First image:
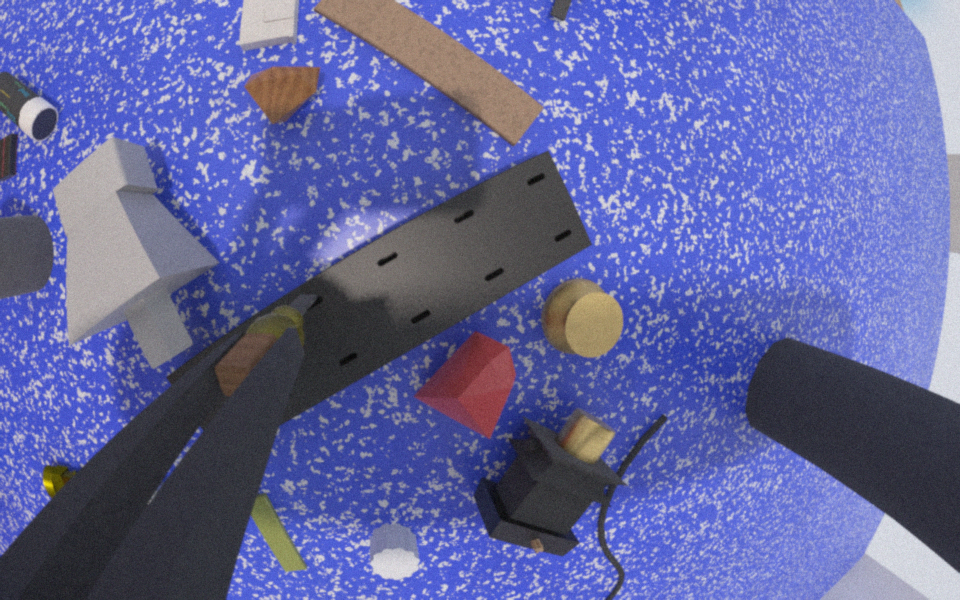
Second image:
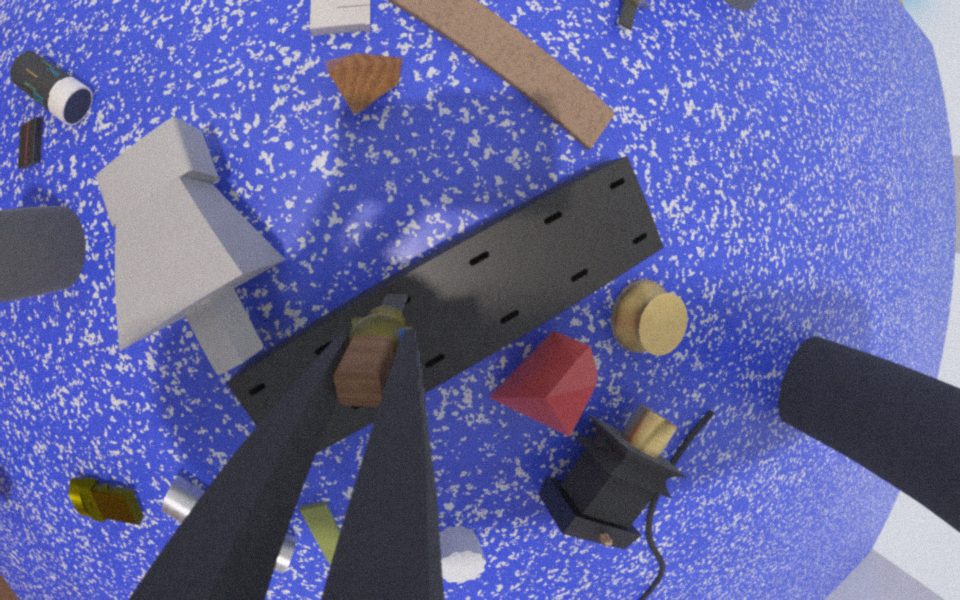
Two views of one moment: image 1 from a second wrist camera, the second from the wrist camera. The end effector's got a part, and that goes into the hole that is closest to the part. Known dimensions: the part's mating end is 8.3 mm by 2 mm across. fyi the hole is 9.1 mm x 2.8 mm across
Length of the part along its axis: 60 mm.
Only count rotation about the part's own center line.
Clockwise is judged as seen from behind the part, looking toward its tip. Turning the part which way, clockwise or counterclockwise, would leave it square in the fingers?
Counterclockwise
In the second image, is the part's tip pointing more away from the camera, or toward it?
Away
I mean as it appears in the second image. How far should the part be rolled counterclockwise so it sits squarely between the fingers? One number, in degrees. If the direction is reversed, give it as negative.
6.3
